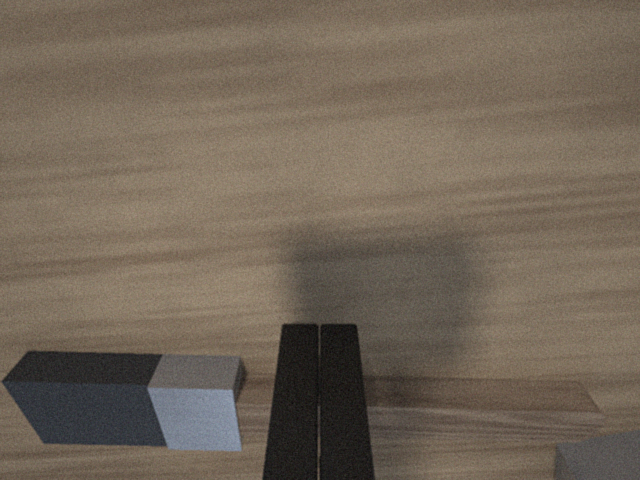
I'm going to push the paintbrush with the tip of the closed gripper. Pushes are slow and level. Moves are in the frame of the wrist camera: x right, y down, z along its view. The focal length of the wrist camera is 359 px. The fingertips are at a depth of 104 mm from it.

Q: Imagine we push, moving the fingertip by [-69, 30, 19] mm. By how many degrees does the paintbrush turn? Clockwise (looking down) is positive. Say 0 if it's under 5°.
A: -11
